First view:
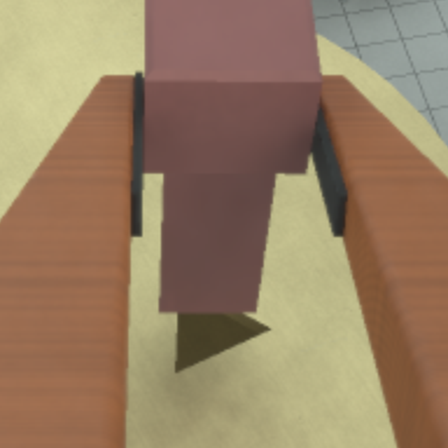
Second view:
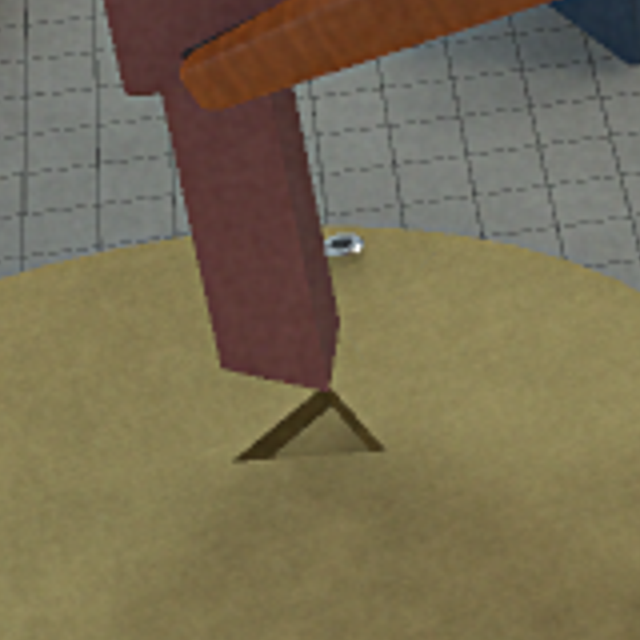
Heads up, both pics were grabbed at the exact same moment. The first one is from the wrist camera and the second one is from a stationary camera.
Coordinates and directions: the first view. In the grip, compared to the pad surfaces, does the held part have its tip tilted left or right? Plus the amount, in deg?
Left, 1°
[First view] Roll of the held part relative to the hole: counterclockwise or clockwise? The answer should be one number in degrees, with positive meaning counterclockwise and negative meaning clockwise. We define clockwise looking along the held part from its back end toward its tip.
-27
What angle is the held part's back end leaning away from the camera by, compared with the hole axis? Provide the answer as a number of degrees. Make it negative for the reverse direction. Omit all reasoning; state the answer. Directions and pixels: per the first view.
0
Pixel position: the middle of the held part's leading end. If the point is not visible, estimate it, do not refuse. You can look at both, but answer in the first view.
(206, 291)
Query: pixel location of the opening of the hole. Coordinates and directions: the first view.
(208, 325)
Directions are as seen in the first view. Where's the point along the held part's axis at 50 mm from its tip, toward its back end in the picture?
(223, 89)
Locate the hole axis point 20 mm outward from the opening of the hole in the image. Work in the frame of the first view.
(214, 260)
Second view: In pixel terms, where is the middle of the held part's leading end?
(297, 364)
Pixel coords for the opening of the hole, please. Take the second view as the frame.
(314, 431)
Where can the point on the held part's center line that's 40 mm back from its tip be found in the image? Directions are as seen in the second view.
(239, 79)
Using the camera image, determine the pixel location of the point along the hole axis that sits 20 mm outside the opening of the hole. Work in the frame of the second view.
(287, 296)
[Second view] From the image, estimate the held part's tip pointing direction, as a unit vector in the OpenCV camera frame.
[0.07, 0.86, 0.51]
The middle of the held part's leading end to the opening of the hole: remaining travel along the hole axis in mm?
10.7 mm
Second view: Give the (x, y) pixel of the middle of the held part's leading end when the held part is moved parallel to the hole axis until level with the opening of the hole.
(312, 435)
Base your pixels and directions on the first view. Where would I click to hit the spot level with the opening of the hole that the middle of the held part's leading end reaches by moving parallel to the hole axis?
(203, 324)
